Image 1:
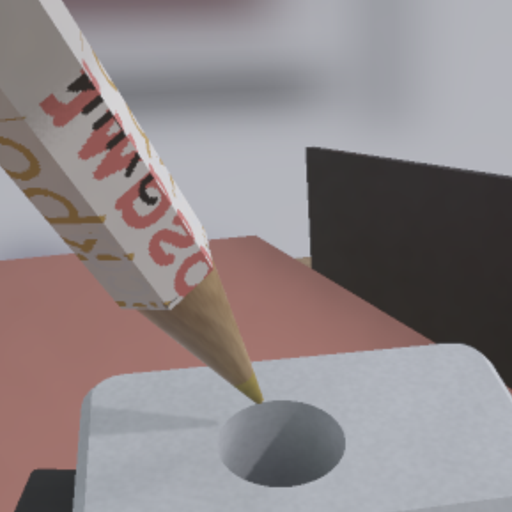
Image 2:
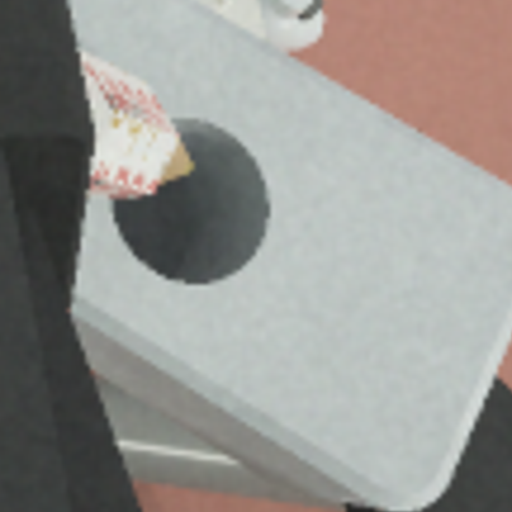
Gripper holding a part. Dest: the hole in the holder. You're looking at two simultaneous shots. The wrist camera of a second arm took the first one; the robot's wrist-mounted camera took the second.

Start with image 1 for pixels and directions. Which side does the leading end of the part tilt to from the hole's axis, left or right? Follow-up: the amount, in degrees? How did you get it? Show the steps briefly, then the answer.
Leading end at (259, 400)
30 mm back along its center line: (84, 160)
If it were straight, that would be at (248, 74)
The difference has a component of 157.1 px left
At about 14.91 px/mm, that's 157.1 / 14.91 = 10.5 mm
Its tail end leans asin(10.5 / 30) = 20° that way, so its leading end points right
Answer: right, 20°
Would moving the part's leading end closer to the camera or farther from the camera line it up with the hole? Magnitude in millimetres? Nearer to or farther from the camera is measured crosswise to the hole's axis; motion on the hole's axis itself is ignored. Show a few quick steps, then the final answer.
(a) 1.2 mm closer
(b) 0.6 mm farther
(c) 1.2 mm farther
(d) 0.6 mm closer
Image 1: leading end at (259, 400), hole at (281, 440)
Image 2: leading end at (187, 166), hole at (189, 199)
Let g be the gap along the axis, d the offset away from image 1's camera, and s the offset to the right in image 1
s ≈ -2.1 mm
In image 1 it looks 3.9 mm out along the axis: 0.74 g + 0.67 d + 0.01 s = 3.9
In image 2 it looks 0.9 mm out along the axis: 0.23 g + 0.83 d + 0.51 s = 0.9
Solving: g = 4.2 mm, d = 1.2 mm
Answer: a
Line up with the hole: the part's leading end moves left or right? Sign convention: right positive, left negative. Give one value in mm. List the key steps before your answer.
Leading end at (259, 400), hole at (281, 440)
Gap along the axis ≈ 4.3 mm
Pushed straight in, it lands at (260, 433)
Its miss has a component of 20.9 px left
Scale that way ≈ 10.18 px/mm
Offset = 20.9 / 10.18 = 2.1 mm
Answer: 2.1
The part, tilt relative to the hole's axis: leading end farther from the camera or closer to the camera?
farther
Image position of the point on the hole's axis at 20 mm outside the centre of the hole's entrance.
(279, 259)
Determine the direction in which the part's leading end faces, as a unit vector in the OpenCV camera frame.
[0.31, 0.54, 0.79]
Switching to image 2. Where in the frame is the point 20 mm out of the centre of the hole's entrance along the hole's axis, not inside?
(250, 176)
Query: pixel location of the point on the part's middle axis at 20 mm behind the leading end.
(115, 137)
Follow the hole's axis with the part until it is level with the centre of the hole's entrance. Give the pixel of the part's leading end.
(175, 171)
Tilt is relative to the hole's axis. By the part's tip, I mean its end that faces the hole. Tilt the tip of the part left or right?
Left
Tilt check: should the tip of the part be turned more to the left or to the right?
left
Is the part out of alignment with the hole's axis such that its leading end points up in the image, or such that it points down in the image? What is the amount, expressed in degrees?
down, 1°
